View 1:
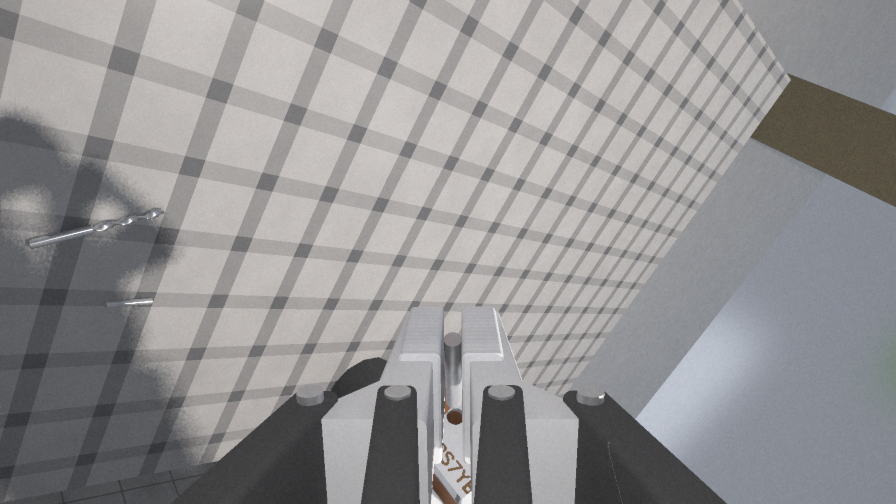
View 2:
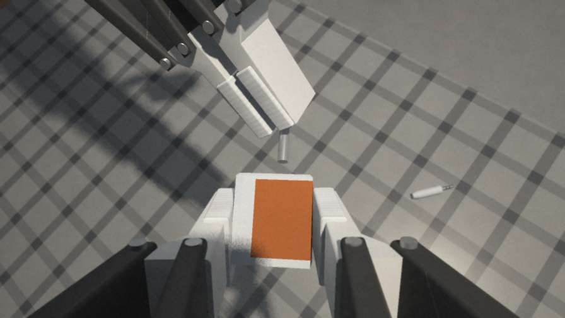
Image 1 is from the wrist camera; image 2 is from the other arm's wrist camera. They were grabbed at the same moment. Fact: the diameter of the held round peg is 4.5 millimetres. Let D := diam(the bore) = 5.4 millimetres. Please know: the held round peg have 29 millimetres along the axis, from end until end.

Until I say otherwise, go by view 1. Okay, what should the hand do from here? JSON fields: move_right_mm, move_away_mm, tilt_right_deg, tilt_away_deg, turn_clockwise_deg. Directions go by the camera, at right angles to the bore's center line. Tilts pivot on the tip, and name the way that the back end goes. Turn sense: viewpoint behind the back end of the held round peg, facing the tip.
{"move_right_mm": 1.1, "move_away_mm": -0.2, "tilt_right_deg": 6, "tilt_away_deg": -5, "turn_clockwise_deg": 0}
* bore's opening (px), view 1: (455, 416)
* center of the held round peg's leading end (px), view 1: (454, 401)
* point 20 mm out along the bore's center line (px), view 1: (461, 385)
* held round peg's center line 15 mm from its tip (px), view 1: (453, 371)
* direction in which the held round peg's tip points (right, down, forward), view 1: [0.02, 0.72, 0.69]
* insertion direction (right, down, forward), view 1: [-0.07, 0.64, 0.76]
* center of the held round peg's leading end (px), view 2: (282, 161)
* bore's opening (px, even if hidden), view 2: (282, 182)
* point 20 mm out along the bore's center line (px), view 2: (285, 136)
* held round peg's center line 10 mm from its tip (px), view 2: (284, 140)
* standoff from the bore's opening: 9 mm
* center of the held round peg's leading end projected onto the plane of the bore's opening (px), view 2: (281, 183)
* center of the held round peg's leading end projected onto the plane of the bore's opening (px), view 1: (451, 414)
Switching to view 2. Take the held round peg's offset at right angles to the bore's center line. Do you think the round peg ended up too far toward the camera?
No
